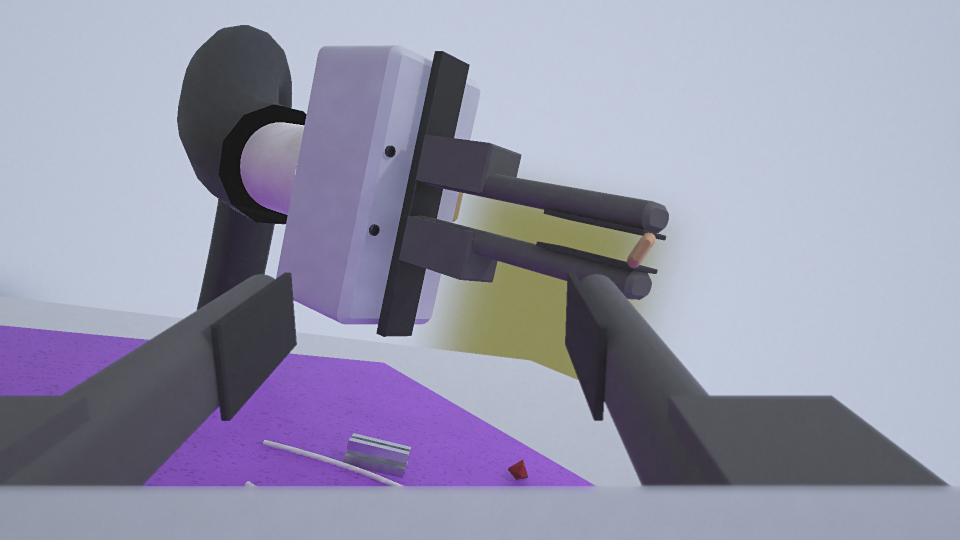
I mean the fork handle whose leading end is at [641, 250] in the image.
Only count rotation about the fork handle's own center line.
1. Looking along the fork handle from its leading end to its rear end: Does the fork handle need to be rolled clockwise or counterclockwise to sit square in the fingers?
counterclockwise
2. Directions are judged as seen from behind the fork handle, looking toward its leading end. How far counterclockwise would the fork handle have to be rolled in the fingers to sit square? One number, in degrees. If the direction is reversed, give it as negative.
-20
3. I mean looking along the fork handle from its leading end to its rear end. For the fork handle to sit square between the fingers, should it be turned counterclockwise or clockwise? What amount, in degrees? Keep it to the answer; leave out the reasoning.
20° counterclockwise
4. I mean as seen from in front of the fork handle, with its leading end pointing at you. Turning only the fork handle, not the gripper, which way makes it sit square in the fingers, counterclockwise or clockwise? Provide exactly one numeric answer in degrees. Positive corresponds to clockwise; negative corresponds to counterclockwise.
-20
